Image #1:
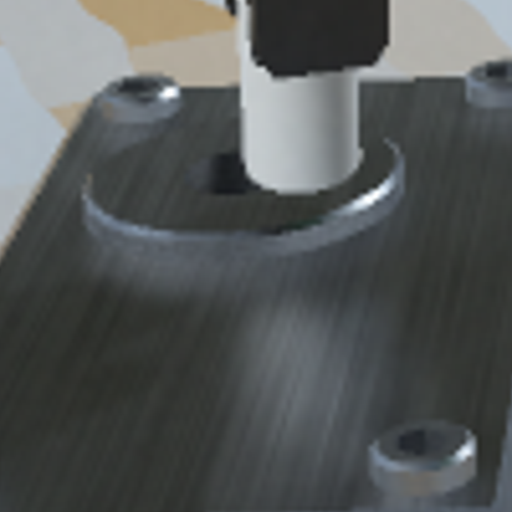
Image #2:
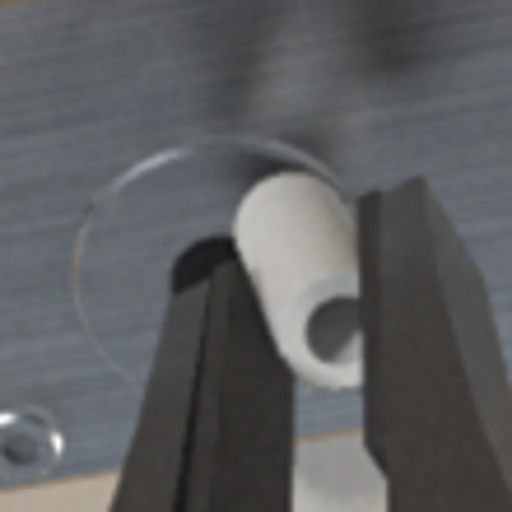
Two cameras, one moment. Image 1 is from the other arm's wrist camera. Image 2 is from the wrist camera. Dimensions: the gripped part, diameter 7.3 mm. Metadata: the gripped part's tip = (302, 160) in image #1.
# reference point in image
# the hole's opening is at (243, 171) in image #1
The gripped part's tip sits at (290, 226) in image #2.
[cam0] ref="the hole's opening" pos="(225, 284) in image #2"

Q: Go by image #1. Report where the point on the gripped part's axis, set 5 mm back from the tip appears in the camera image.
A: (299, 93)

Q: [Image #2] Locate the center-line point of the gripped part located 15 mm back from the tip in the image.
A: (334, 317)

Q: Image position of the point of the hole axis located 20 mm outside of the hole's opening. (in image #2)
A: (210, 451)

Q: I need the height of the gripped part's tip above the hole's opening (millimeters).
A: 2.8 mm

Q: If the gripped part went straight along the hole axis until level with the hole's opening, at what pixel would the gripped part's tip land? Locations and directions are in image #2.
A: (291, 207)

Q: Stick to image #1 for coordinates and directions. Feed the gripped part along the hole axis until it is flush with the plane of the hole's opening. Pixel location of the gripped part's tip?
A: (305, 201)

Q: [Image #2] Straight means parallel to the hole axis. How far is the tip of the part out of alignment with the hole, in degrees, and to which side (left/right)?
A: 10 degrees, left

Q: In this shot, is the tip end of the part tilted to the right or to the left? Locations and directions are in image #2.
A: It's tilted to the left.

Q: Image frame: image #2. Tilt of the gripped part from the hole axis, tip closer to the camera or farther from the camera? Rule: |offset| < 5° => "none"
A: Farther

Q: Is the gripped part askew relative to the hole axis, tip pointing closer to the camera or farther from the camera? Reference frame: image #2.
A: Farther

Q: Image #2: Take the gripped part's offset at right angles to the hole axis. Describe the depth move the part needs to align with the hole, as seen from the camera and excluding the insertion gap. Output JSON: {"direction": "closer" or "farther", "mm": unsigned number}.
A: {"direction": "farther", "mm": 6.2}

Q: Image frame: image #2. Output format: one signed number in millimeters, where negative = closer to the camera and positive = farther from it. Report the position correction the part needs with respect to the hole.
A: 6.2

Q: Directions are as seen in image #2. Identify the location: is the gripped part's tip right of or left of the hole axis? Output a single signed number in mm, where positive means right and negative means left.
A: 4.1

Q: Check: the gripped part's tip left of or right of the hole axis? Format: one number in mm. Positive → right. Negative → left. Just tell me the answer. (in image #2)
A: 4.1
